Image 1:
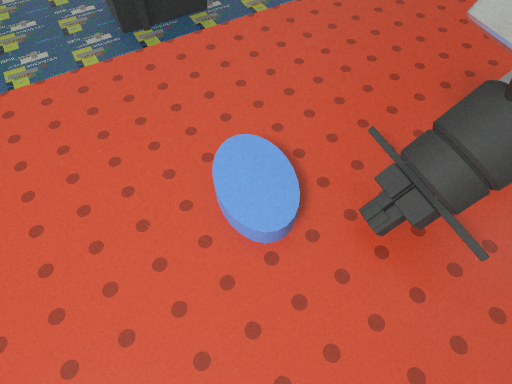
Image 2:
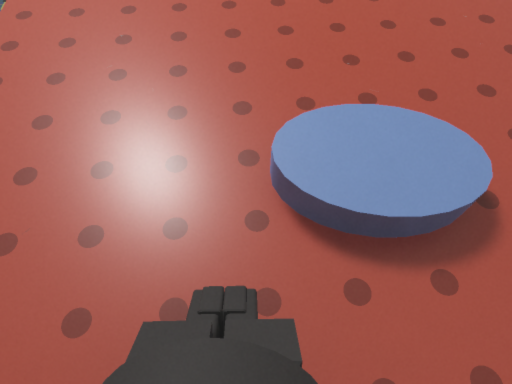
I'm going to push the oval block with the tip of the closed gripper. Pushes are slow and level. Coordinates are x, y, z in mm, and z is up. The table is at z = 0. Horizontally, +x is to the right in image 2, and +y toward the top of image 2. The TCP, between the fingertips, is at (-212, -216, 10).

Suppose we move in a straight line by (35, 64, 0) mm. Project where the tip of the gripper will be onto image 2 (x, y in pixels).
(301, 177)

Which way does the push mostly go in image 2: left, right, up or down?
up

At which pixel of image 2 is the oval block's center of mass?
(373, 166)

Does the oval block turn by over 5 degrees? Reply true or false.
true
